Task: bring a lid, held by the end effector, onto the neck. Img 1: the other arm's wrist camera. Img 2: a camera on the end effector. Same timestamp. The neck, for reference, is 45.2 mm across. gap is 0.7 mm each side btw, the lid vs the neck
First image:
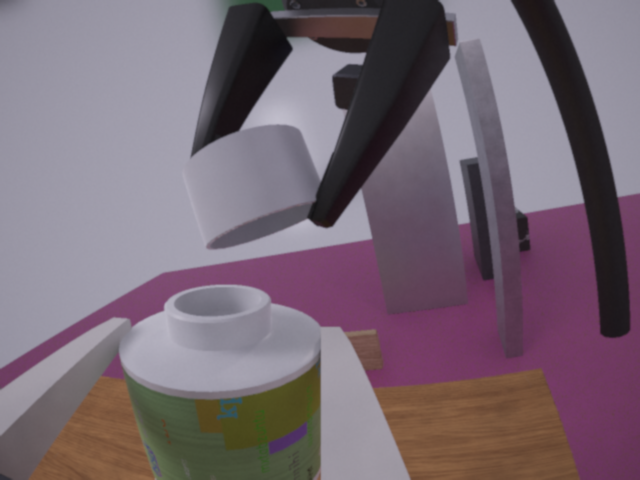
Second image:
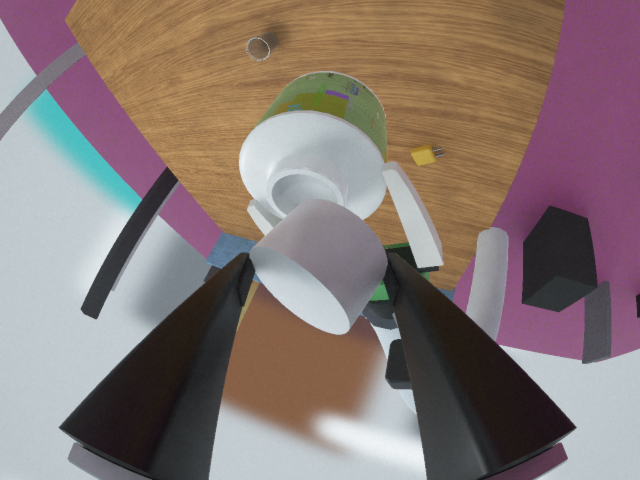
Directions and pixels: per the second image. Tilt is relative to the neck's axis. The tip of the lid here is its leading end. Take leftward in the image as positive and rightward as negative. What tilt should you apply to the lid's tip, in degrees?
25°
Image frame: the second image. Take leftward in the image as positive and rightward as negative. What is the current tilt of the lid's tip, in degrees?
-25°
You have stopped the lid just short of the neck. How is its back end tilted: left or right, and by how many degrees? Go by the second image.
Left, 25°
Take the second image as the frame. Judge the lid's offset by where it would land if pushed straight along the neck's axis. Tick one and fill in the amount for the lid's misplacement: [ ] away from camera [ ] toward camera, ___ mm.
Toward camera, 10.3 mm
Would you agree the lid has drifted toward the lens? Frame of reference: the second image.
Yes
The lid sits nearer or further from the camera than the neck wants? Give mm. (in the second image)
Nearer, 10.3 mm.
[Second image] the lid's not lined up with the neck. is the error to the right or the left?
to the right
